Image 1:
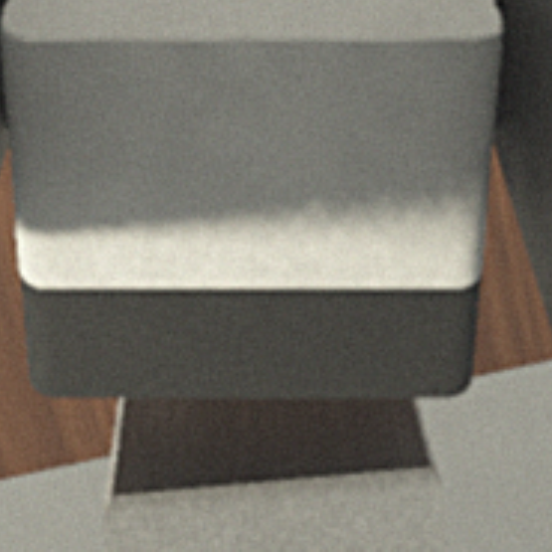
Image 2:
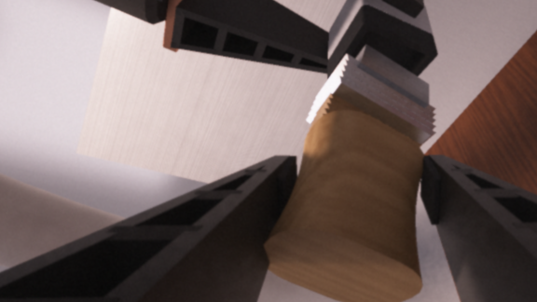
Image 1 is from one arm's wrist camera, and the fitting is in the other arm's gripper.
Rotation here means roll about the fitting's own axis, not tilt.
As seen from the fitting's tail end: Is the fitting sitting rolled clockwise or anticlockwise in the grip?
clockwise
